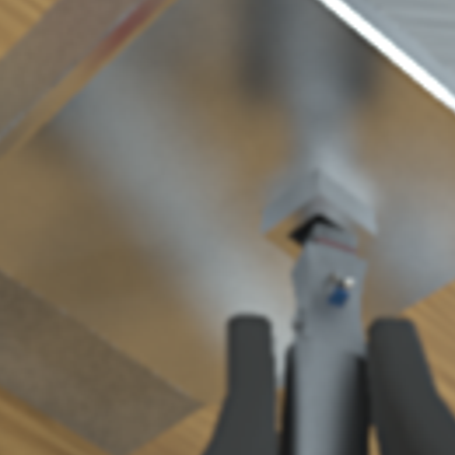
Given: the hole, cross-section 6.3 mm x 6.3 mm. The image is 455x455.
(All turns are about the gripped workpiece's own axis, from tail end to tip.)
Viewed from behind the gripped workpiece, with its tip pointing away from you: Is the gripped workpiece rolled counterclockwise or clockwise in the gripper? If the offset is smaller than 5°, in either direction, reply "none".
Clockwise
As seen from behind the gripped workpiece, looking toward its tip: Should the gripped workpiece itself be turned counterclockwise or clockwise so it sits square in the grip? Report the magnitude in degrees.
Counterclockwise, 20°
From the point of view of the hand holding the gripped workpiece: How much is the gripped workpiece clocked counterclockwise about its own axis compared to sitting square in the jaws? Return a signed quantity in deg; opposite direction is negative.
-20
